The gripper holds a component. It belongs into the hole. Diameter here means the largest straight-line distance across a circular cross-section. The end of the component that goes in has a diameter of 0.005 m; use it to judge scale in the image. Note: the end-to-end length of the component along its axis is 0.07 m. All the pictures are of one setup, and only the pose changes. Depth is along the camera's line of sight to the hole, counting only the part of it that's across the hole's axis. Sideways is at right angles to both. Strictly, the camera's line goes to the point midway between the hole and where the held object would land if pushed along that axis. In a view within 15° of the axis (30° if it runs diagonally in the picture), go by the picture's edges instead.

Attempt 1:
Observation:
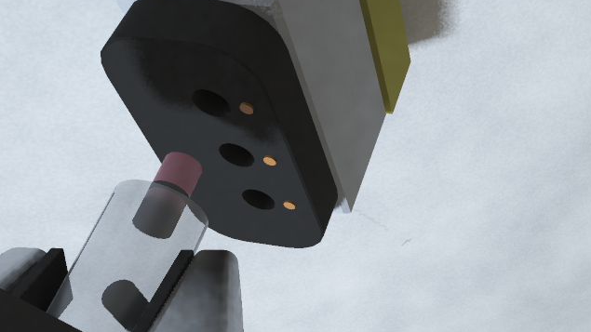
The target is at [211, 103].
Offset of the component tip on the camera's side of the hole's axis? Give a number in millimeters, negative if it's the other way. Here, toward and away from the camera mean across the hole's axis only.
+2

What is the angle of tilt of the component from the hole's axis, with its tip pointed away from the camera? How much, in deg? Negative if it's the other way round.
0

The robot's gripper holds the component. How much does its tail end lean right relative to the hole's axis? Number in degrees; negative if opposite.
+1

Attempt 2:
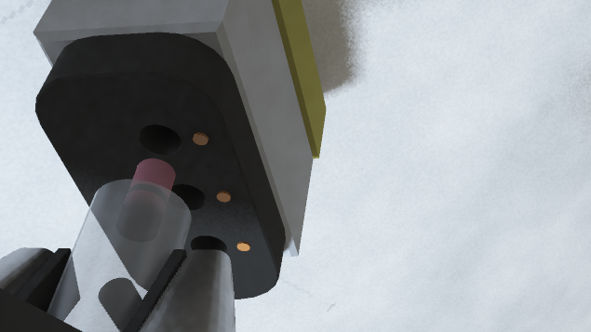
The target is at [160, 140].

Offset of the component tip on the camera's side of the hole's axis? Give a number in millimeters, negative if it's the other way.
-2

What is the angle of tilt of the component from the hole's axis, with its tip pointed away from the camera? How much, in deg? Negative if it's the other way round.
0

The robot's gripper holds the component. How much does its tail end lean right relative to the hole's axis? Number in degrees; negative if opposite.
0

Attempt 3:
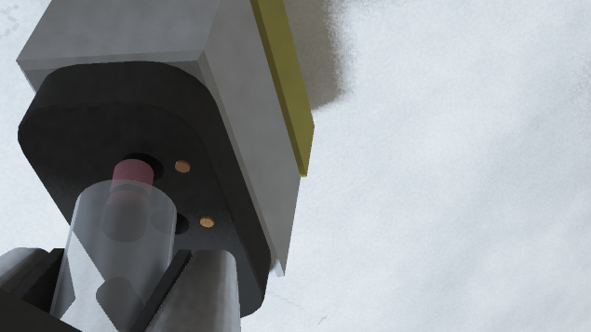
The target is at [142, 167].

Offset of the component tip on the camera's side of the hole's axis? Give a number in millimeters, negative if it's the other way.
+1

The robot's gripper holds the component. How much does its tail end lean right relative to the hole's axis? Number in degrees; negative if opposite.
+7

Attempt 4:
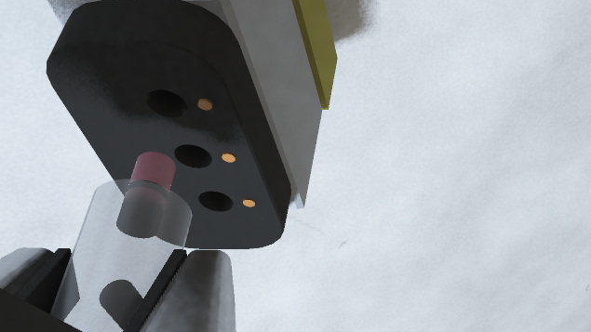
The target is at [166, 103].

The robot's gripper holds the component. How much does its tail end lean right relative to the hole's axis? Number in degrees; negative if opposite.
+1

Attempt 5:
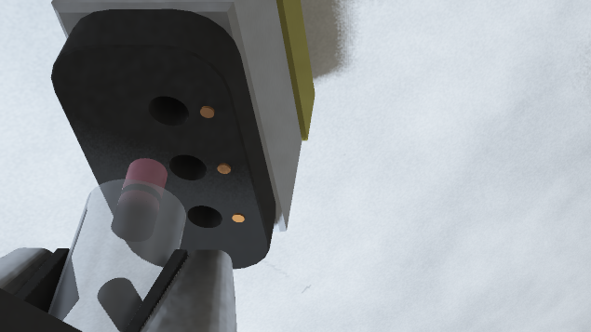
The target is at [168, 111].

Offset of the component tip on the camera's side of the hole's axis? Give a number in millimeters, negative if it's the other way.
0

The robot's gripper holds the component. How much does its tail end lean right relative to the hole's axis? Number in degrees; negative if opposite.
+3

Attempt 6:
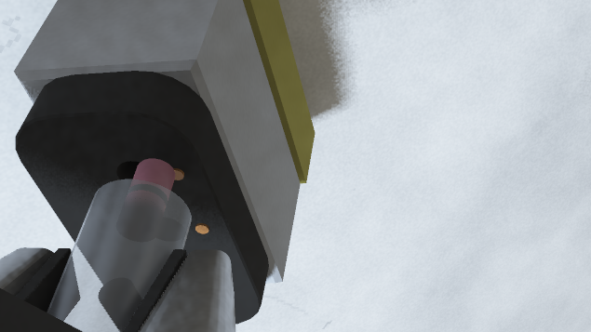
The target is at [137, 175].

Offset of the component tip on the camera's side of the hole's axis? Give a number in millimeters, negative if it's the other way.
+5

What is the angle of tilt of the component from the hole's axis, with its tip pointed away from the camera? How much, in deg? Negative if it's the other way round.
0

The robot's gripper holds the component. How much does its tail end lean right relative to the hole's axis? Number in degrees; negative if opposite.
+1

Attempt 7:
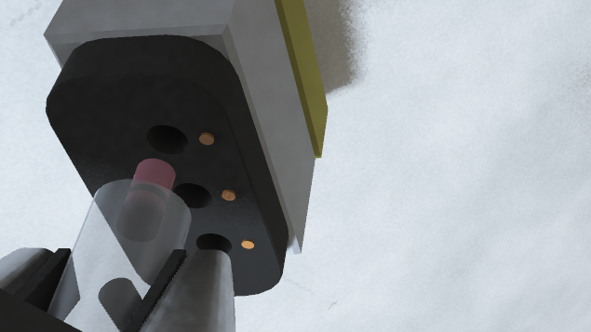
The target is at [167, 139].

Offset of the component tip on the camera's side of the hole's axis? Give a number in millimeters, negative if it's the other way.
0

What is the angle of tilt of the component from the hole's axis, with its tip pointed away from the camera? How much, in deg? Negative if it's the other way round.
0

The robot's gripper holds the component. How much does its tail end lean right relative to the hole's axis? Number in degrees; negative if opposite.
0

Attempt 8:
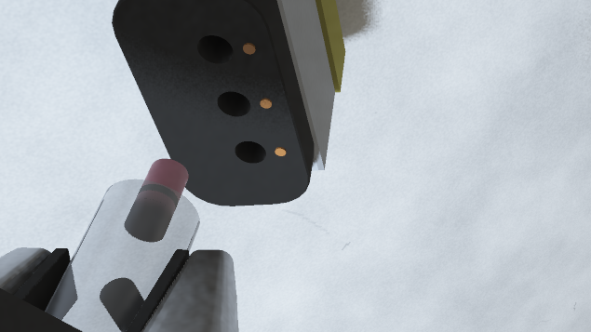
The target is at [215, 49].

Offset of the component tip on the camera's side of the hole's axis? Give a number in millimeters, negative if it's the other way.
+2

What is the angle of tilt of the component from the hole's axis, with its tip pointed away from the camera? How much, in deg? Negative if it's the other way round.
-2

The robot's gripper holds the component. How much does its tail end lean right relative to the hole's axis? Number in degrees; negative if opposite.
-4
